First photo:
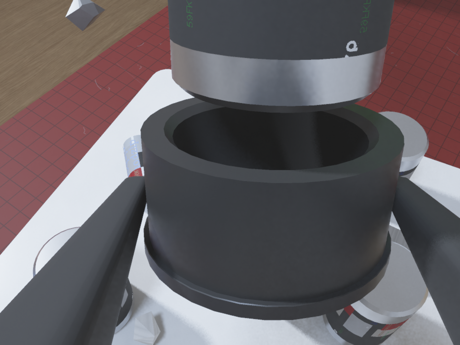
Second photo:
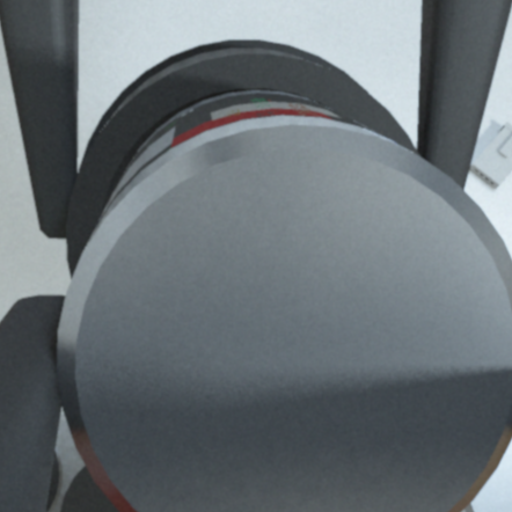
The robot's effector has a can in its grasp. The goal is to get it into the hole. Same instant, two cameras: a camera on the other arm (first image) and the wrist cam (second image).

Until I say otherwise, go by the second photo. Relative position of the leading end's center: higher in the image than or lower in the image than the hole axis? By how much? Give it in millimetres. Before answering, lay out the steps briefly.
Leading end at [256, 238], hole at [252, 243]
Gap along the axis ≈ 11.6 mm
Pushed straight in, it lands at [252, 224]
Its miss has a component of 19.2 px up in the image
Scale that way ≈ 5.83 px/mm
Offset = 19.2 / 5.83 = 3.3 mm
Final answer: Higher, 3.3 mm
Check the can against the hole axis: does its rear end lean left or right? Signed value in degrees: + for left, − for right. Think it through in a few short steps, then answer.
Leading end at [256, 238]
50 mm back along its center line: [281, 320]
If it were straight, that would be at [284, 329]
The difference has a component of 2.7 px left
At about 8.9 px/mm, that's 2.7 / 8.9 = 0.3 mm
Its rear end leans asin(0.3 / 50) = 0° that way
Final answer: 0
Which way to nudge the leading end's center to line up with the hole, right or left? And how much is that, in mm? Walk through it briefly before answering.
Leading end at [256, 238], hole at [252, 243]
Gap along the axis ≈ 11.6 mm
Pushed straight in, it lands at [252, 224]
Its miss has a component of 0.4 px left
Scale that way ≈ 5.94 px/mm
Offset = 0.4 / 5.94 = 0.1 mm
Final answer: Right, 0.1 mm
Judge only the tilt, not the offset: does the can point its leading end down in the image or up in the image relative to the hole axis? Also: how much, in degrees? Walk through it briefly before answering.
Leading end at [256, 238]
50 mm back along its center line: [281, 320]
If it were straight, that would be at [284, 329]
The difference has a component of 9.8 px up in the image
At about 8.56 px/mm, that's 9.8 / 8.56 = 1.1 mm
Its rear end leans asin(1.1 / 50) = 1° that way, so its leading end points down in the image
Final answer: Down, 1°
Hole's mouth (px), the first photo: [269, 125]
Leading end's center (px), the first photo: [273, 81]
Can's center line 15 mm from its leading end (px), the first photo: [277, 12]
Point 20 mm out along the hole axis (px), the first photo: [273, 41]
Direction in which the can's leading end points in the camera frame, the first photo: [-0.01, 0.89, 0.46]
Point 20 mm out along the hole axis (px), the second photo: [260, 271]
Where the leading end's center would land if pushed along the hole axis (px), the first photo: [271, 129]
